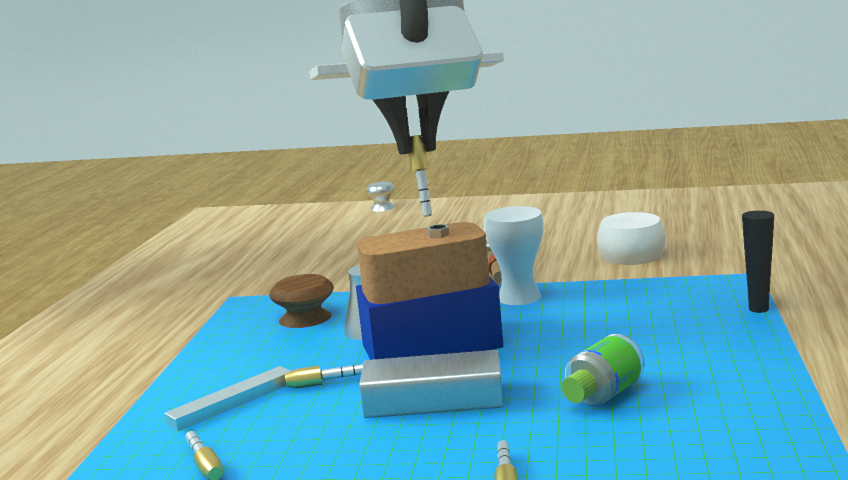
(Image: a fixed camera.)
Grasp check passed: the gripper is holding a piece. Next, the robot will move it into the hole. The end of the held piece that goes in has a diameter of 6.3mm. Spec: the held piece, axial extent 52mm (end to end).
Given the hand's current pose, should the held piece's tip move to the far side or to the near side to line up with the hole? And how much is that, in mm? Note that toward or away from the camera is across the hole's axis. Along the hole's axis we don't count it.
Unclear from this view: probably between 6.0 mm to the near side and 4.0 mm to the far side. I'd look again from closer, or from another side.

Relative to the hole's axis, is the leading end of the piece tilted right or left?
Right

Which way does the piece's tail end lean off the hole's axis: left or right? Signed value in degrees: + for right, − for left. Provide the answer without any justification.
-4

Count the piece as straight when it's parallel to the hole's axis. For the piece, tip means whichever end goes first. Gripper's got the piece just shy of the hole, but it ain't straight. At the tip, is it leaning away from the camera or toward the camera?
Toward

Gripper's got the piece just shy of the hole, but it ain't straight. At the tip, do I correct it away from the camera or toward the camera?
Away

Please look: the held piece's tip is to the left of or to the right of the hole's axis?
Left

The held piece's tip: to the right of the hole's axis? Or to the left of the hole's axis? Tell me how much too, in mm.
5.7 mm left
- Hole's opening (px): (437, 227)
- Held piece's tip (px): (427, 216)
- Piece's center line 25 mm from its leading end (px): (421, 177)
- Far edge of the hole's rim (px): (437, 225)
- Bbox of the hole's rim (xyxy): [432, 225, 443, 228]
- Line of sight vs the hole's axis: 74°
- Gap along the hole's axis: 6.8 mm
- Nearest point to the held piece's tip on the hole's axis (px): (436, 216)
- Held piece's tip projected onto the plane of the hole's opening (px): (428, 226)
